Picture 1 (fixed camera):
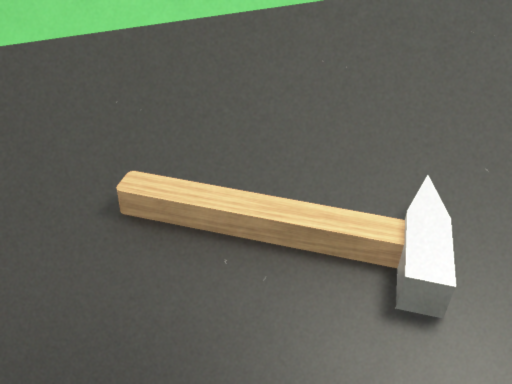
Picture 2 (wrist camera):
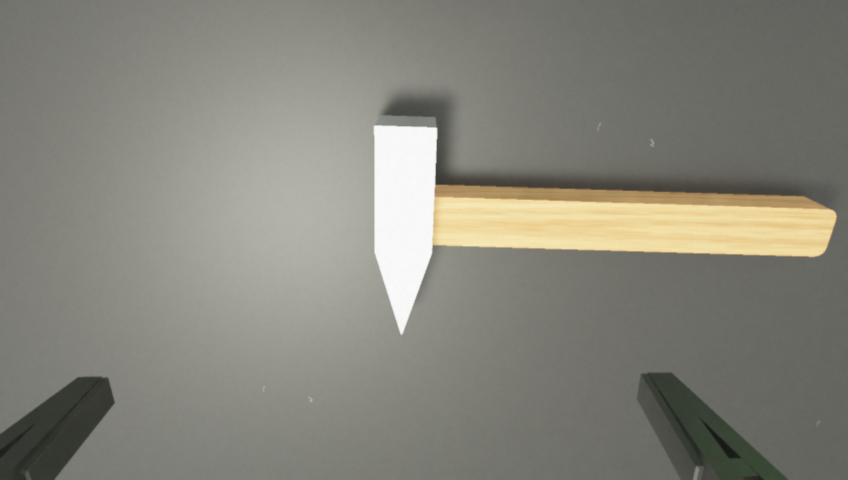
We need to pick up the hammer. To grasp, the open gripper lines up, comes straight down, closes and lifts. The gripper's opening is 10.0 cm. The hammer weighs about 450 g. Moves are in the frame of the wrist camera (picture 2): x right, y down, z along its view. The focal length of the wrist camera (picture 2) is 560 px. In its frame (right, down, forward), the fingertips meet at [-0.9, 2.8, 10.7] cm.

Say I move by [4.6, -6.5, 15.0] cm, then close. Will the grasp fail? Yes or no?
Yes
